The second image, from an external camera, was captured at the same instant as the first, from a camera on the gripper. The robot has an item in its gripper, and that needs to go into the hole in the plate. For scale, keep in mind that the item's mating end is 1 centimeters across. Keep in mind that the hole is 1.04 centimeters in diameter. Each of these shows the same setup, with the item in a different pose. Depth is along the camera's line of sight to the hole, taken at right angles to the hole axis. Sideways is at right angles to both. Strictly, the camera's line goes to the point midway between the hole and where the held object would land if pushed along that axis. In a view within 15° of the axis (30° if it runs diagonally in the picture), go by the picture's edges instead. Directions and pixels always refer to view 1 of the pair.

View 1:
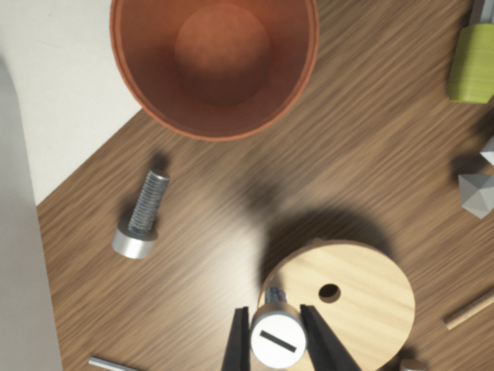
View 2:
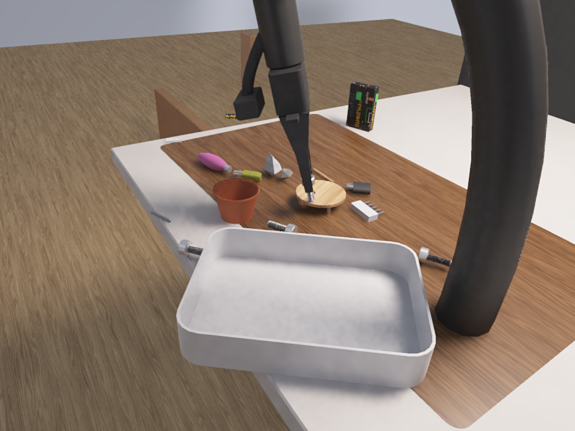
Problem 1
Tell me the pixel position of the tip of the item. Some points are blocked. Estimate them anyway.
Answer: [275, 296]

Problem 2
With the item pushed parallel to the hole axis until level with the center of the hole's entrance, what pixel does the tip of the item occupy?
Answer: [275, 295]

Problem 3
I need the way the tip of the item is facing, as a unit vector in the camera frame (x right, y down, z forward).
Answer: [0.07, -0.02, 1.00]

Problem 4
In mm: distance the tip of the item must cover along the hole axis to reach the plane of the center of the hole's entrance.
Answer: 1.2 mm

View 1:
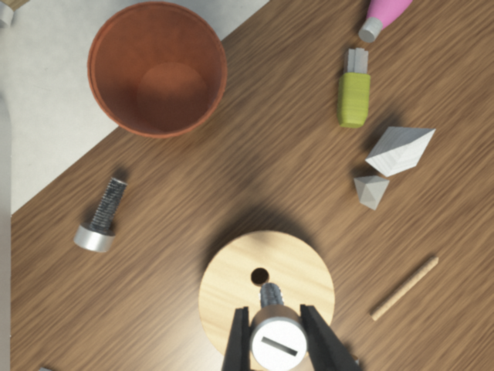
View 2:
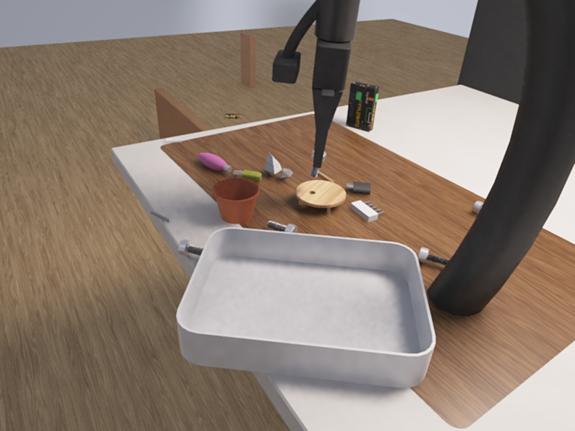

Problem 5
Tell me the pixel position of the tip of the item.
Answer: [270, 292]

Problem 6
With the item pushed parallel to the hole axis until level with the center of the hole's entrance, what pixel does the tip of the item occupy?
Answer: [262, 276]

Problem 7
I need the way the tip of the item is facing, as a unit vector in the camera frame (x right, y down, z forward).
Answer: [-0.01, -0.12, 0.99]

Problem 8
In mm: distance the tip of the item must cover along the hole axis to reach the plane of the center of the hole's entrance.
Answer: 26.6 mm

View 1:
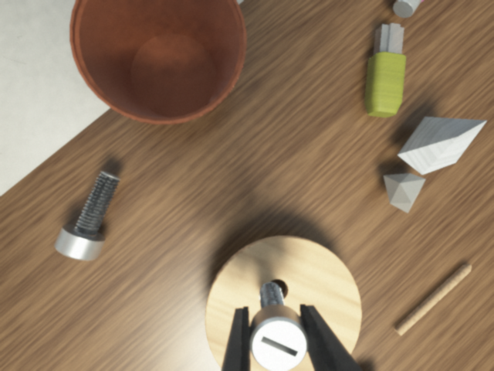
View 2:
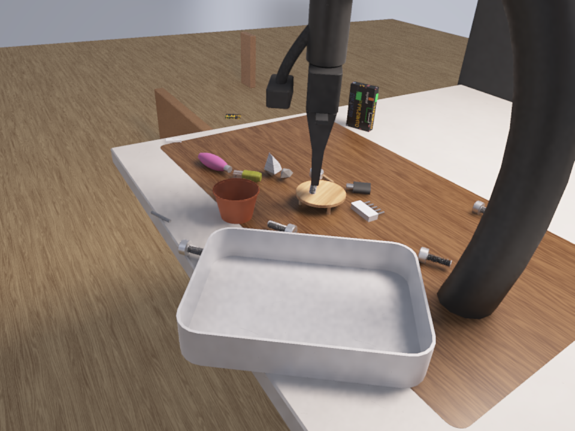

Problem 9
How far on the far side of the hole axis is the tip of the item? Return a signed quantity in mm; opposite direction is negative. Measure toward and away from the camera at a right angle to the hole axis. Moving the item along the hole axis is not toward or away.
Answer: -1.8

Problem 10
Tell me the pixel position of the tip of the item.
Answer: [270, 292]

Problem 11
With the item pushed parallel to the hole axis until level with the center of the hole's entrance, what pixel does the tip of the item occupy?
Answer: [269, 290]

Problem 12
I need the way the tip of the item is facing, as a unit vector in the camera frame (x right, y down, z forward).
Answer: [-0.01, -0.12, 0.99]

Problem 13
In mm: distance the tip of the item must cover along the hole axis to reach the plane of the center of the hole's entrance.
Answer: 2.1 mm

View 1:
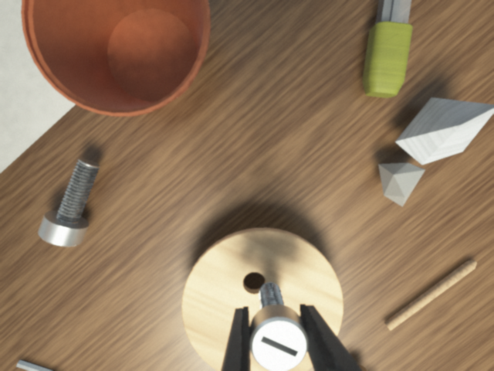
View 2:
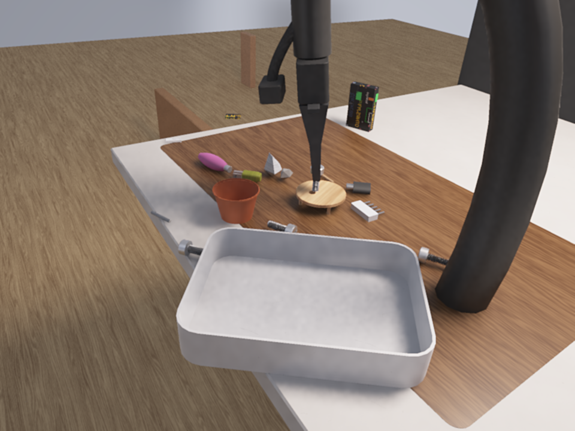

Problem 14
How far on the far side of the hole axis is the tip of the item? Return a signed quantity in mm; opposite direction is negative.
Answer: 5.0

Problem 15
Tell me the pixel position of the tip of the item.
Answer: [270, 292]

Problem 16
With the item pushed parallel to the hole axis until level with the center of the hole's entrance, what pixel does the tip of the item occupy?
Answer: [270, 292]

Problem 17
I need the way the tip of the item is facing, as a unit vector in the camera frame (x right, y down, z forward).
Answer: [-0.01, -0.12, 0.99]

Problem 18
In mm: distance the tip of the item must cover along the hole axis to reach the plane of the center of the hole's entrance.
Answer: 0.1 mm

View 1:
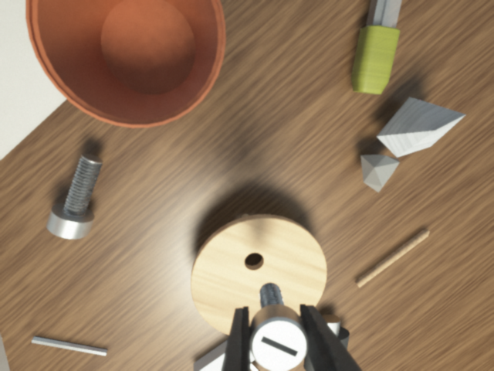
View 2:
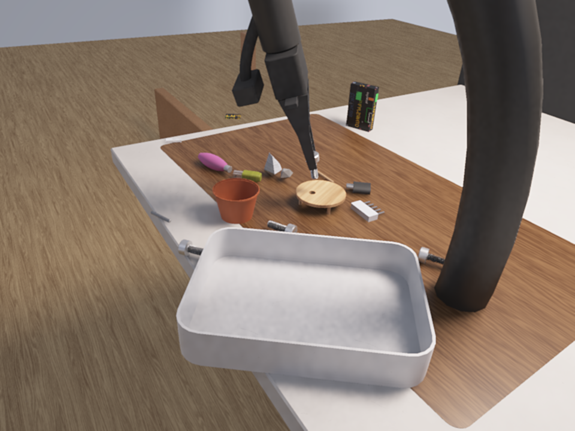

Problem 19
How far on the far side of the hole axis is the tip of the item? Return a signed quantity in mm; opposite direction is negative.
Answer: 2.8

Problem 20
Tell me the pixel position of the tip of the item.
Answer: [270, 292]

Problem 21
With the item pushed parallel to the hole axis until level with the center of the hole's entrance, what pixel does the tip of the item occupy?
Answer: [260, 264]

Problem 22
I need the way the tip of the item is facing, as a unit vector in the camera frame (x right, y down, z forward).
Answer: [-0.01, -0.12, 0.99]

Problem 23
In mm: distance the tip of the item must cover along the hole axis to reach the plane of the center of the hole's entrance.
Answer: 23.5 mm
